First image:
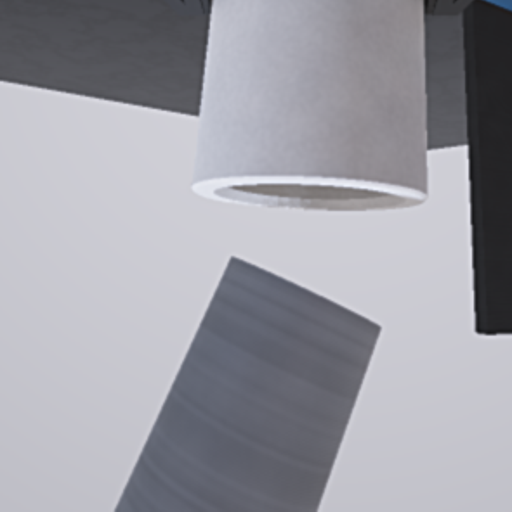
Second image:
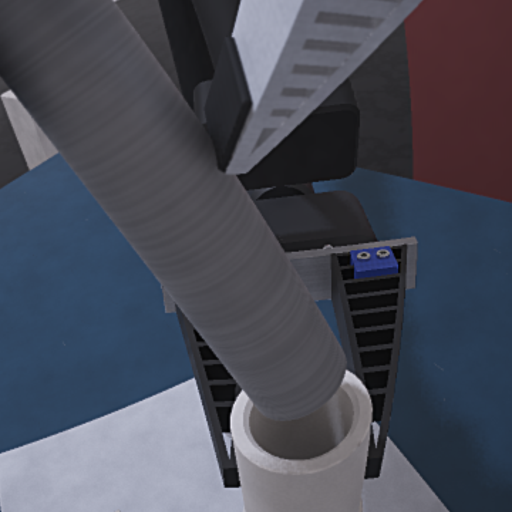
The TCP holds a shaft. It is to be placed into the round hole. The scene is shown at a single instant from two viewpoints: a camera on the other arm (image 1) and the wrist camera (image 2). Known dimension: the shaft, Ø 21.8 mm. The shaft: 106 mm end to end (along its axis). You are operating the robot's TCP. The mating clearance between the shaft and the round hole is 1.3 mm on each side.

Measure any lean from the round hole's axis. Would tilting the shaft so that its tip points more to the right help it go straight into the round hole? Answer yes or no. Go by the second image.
no

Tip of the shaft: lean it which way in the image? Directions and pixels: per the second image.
Left

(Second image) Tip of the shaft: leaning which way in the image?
Right

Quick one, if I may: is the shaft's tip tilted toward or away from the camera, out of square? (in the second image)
Toward

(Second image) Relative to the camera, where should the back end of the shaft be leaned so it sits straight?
Toward the camera

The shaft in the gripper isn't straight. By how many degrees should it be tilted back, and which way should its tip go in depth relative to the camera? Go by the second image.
2°, tip away from the camera
